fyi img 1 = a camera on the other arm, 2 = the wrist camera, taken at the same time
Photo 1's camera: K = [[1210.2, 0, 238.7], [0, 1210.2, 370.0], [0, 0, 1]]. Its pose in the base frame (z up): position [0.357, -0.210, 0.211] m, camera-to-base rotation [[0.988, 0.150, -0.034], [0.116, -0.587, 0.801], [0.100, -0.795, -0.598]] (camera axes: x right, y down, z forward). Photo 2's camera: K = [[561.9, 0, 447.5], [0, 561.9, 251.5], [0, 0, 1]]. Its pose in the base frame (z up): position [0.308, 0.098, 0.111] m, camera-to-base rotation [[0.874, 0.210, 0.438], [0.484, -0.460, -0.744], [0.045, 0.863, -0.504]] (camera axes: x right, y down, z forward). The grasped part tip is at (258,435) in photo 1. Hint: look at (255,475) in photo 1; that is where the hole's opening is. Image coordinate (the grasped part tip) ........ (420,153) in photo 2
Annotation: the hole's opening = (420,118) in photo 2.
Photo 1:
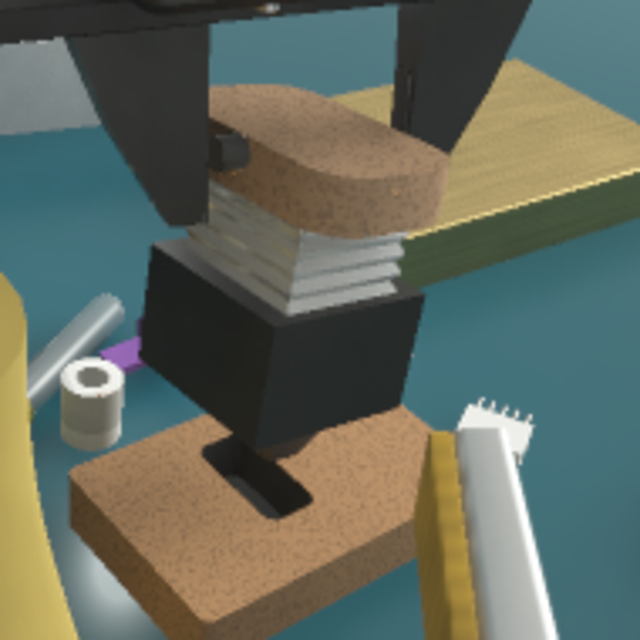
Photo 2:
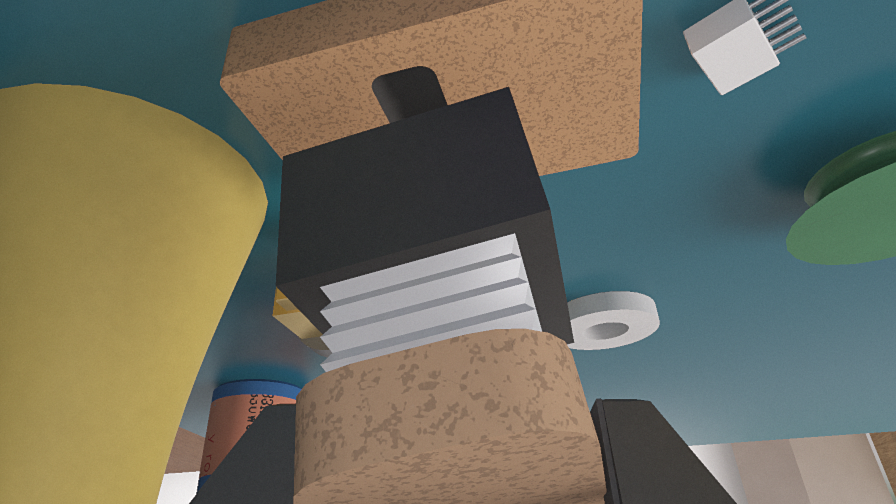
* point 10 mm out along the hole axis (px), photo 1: (260,443)
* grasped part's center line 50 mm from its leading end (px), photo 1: (292,240)
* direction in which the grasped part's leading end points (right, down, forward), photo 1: [-0.14, 0.87, 0.47]
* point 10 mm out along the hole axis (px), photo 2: (421,150)
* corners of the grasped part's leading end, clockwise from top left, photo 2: (382,125), (428,111), (453,178), (413,190)
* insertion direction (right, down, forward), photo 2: [-0.05, -0.86, 0.50]
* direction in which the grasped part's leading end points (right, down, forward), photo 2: [-0.14, -0.79, 0.60]
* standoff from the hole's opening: 11.7 mm
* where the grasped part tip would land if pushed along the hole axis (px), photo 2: (419,115)
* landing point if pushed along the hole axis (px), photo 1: (253,472)
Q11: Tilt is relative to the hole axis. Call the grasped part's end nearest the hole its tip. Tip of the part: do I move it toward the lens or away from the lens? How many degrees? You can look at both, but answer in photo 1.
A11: Away from the lens, 9°
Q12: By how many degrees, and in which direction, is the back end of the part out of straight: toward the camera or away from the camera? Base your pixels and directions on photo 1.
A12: 9°, away from the camera
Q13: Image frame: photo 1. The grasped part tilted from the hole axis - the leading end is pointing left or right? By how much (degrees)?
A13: left, 1°
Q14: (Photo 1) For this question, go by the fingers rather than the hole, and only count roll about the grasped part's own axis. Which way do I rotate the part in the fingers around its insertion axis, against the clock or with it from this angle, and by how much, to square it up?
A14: With the clock, 14°
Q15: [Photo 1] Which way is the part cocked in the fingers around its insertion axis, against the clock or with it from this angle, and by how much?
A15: Against the clock, 14°
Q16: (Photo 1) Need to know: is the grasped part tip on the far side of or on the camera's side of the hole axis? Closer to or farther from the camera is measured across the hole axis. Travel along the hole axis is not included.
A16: far side
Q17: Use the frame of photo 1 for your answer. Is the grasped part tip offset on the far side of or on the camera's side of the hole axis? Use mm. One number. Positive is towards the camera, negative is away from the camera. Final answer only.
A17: -0.8
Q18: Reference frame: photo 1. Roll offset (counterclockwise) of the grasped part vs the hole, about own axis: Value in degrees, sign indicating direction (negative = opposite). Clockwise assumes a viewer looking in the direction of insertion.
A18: -1
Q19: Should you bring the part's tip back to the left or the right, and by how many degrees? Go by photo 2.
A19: The right, 5°
